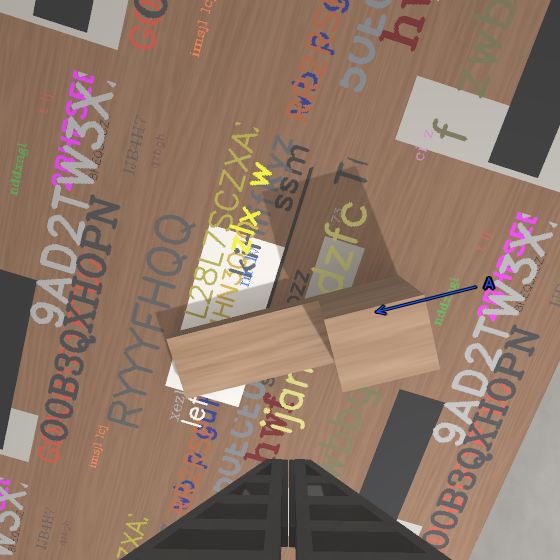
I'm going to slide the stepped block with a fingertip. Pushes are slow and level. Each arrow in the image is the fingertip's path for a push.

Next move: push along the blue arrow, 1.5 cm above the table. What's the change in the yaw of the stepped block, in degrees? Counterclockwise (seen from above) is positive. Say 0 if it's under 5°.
0

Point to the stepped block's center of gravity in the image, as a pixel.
(332, 334)
